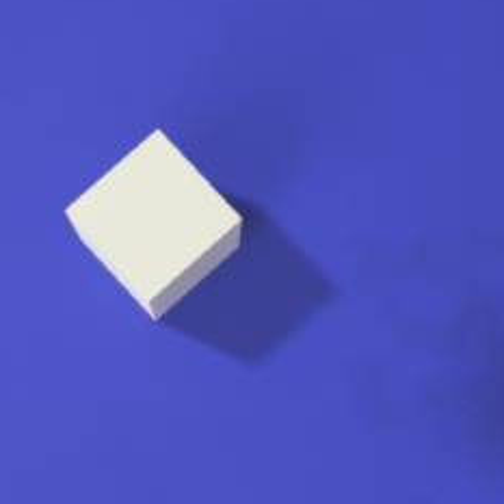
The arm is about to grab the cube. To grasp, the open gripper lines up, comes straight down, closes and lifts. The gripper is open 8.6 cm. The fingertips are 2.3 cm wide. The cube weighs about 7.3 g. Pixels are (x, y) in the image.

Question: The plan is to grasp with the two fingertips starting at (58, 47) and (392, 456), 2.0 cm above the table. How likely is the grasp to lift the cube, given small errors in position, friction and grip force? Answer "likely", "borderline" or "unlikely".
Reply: borderline
